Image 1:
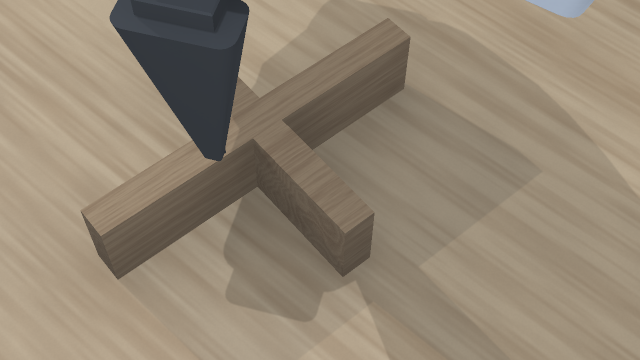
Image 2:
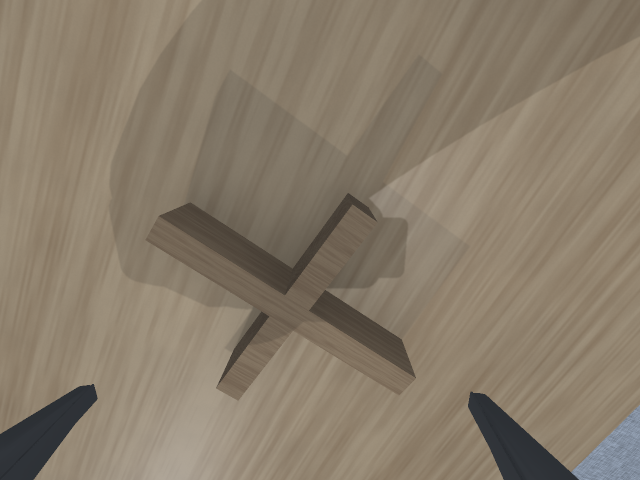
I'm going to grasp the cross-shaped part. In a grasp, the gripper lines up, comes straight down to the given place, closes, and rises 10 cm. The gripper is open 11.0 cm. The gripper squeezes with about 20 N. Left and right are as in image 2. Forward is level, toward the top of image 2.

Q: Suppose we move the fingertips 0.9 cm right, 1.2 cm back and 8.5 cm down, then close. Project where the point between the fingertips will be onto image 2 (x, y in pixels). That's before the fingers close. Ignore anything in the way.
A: (318, 296)

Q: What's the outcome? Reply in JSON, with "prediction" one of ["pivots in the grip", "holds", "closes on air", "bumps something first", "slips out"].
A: {"prediction": "holds"}

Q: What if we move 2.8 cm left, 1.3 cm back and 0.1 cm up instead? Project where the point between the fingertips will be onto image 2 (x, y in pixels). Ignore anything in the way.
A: (188, 429)

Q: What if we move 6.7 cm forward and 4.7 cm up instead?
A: (163, 185)

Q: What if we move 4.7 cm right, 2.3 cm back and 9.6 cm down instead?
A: (381, 305)
